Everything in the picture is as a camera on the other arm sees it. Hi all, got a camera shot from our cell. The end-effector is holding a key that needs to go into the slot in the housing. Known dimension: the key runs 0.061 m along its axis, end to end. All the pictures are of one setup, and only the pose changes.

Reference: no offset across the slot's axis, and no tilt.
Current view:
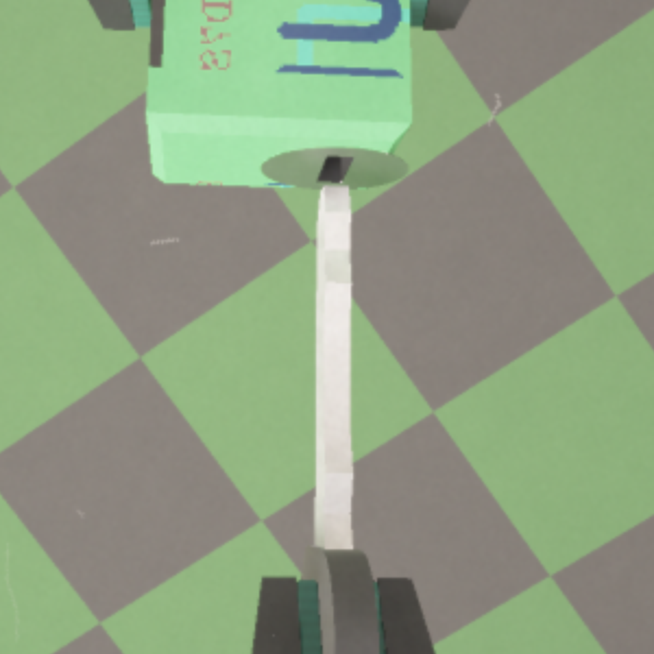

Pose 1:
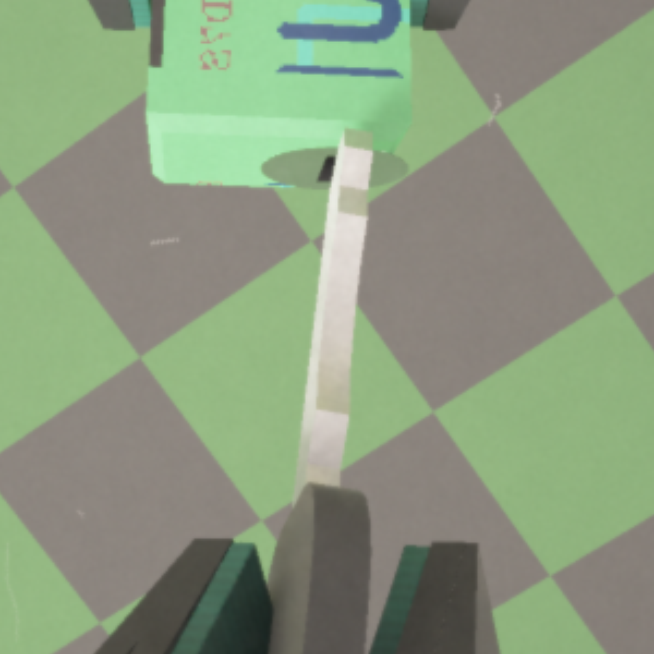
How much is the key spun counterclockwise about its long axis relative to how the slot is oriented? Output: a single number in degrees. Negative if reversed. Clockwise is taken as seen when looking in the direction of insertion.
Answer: -2

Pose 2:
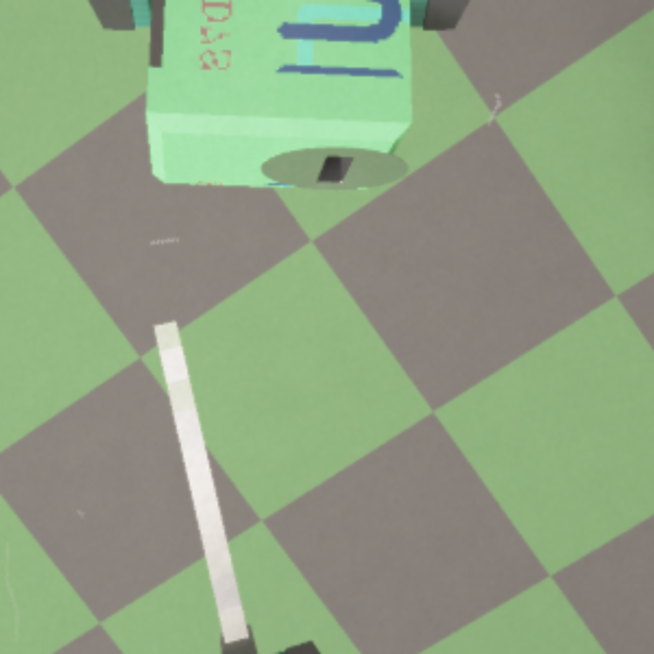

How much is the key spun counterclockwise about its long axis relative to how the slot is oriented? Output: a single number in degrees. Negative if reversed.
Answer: 1
